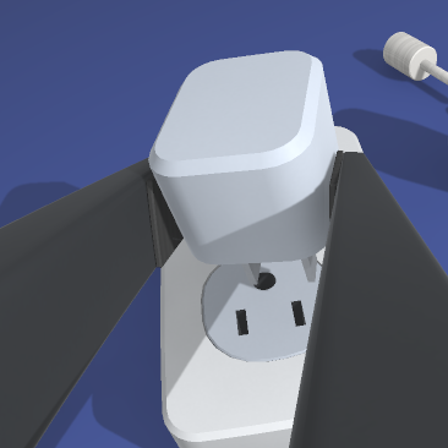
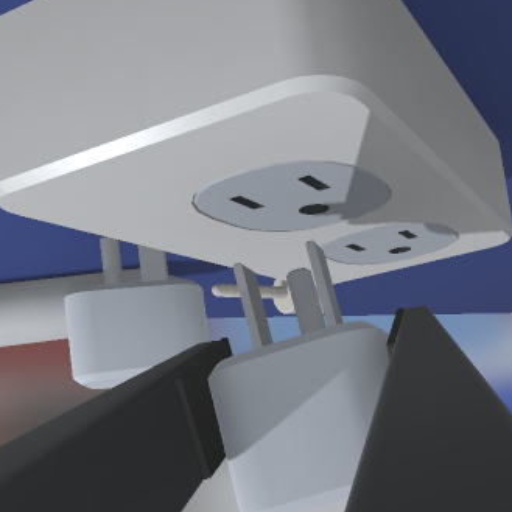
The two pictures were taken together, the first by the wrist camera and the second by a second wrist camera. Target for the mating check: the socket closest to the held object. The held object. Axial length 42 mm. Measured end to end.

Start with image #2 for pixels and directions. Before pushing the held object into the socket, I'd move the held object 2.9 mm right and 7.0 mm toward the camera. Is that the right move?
Not yet. Tilt the held object's tail end 7° left and 4° away from the camera, pivoting on its tip. Roll it 15° counterclockwise, as seen from its tail end. Then make that move, and slide it straight in.
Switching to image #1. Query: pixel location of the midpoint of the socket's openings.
[267, 300]
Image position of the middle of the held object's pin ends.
[286, 255]
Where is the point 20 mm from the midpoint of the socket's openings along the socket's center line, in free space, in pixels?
[256, 238]
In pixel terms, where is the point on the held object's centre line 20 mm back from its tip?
[265, 189]
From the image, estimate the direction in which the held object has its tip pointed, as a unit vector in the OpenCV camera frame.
[0.13, 0.74, 0.66]
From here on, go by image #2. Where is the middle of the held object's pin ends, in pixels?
[288, 263]
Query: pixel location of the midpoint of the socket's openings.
[296, 201]
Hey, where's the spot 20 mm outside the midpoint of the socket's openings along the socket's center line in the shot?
[313, 316]
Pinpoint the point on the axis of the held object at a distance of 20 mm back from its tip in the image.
[316, 371]
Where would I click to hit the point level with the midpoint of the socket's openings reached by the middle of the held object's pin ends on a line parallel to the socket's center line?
[281, 215]
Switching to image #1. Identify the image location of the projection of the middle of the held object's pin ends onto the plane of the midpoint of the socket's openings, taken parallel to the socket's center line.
[290, 280]
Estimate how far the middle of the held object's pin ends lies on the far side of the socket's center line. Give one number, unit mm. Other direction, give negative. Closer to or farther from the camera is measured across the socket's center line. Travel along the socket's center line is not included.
+4.7
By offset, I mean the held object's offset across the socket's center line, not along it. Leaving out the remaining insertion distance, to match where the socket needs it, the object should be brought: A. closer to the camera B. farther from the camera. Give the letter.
A
